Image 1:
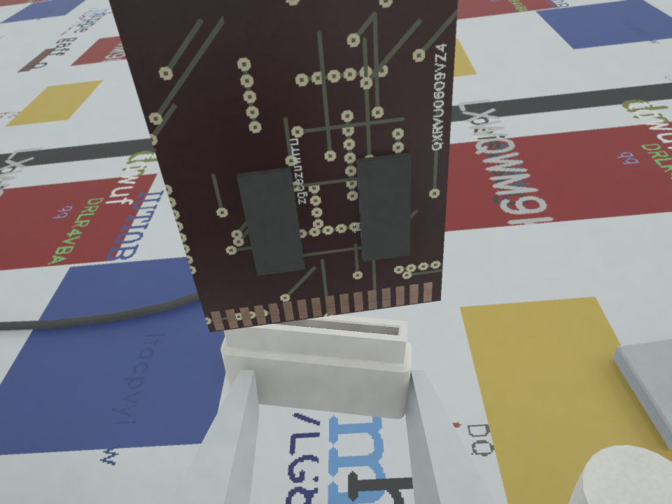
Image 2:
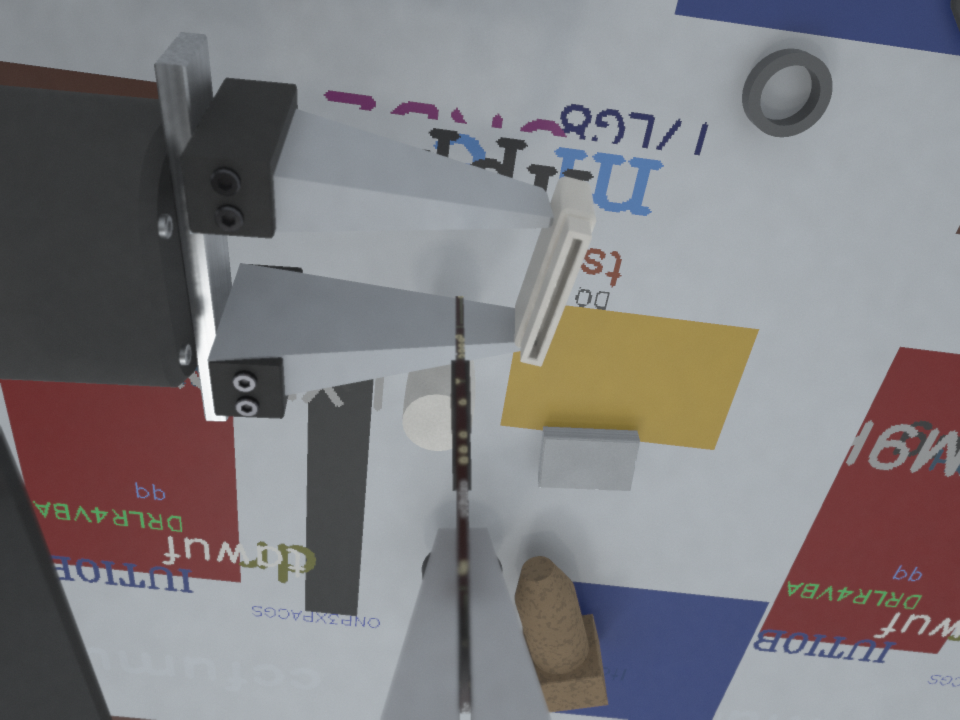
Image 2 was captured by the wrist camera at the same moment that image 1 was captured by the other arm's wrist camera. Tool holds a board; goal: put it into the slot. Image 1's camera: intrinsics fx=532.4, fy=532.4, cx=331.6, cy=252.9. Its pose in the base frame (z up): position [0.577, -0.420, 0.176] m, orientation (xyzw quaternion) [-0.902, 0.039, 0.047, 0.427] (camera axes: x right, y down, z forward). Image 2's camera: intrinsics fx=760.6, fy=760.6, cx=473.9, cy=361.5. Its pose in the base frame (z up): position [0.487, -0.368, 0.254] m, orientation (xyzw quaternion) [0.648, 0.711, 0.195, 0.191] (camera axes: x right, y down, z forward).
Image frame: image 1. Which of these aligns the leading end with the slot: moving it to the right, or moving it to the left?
left
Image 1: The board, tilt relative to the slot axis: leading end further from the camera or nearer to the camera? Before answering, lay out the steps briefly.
If it were straight, the board would be seen about 43° from end-on
It's seen about 47° from end-on
Its tail end leans 47 - 43 = 4° further from the camera, so its leading end points nearer to the camera
Answer: nearer
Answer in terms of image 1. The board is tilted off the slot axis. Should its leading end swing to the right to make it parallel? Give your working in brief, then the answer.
Leading end at (325, 313)
30 mm back along its center line: (302, 117)
If it were straight, that would be at (319, 124)
The difference has a component of 16.6 px to the left
At about 9.08 px/mm, that's 16.6 / 9.08 = 1.8 mm
Its tail end leans asin(1.8 / 30) = 3° that way, so its leading end points to the right
Answer: no
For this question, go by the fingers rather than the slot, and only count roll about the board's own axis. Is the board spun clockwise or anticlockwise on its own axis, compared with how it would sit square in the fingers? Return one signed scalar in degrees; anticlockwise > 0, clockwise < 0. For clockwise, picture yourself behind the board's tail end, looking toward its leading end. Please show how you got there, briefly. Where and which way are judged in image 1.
Across its leading end, its midline runs from (210, 329) to (439, 298)
Square in the fingers, that would run from (210, 329) to (439, 298)
So it's rolled about 0°
Answer: 0
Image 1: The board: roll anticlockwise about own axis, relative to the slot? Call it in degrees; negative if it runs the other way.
14
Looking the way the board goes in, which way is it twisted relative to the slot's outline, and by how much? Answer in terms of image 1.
Counterclockwise, 14°
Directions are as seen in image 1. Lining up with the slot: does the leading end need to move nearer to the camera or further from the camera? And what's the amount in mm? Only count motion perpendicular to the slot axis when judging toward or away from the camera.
further, 20.1 mm
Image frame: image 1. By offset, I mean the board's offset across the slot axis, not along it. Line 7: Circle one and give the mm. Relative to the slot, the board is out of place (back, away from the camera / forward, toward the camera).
Forward, toward the camera, 20.1 mm
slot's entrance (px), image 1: (314, 322)
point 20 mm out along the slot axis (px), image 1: (310, 247)
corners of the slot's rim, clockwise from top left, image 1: (234, 311), (399, 326), (398, 334), (232, 319)
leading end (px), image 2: (460, 366)
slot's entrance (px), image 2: (554, 302)
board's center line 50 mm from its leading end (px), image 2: (462, 550)
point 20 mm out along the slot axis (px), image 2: (557, 354)
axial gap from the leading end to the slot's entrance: 24.1 mm
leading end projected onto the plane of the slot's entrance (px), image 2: (467, 303)
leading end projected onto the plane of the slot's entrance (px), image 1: (329, 408)
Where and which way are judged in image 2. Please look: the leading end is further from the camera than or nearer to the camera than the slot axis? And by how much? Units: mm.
further, 0.5 mm
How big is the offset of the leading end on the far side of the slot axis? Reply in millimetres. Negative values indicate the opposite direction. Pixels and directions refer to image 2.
0.5
